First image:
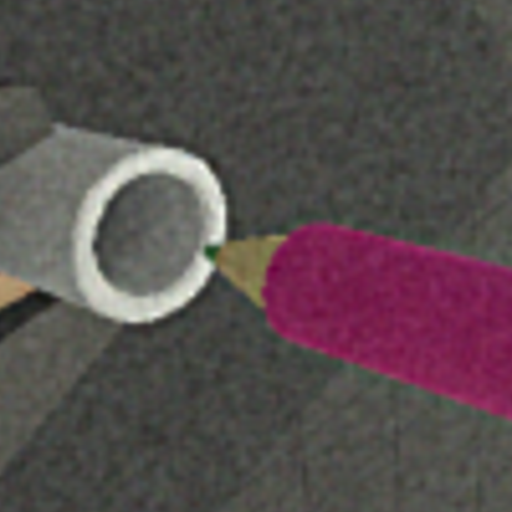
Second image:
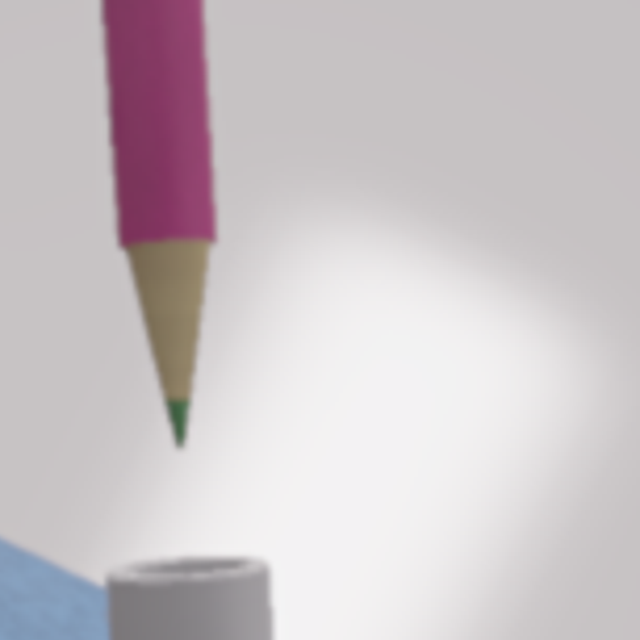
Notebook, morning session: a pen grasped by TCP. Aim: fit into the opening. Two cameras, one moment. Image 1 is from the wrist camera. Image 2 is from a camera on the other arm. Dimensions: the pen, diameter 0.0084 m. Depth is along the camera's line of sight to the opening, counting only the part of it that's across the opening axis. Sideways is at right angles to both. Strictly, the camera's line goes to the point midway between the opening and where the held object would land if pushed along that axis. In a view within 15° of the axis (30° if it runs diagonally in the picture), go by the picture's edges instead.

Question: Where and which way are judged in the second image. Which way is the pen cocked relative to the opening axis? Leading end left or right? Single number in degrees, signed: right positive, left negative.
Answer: 0.0
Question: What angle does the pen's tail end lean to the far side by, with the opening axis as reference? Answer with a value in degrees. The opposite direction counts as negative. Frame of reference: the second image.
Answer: 0.0
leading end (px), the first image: (205, 250)
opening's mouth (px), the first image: (152, 234)
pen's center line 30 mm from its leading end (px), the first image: (412, 311)
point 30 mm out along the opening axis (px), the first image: (335, 288)
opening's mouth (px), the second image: (188, 564)
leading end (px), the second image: (180, 449)
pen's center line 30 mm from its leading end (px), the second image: (157, 79)
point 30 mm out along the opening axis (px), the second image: (165, 204)
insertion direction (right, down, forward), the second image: [0.06, 0.98, 0.16]
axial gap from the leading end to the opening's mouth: 9.8 mm
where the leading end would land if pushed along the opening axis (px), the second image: (188, 564)
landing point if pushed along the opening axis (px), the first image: (152, 234)
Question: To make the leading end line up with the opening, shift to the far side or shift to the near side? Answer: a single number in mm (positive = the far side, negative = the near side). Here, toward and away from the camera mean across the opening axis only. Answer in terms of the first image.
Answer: 0.0
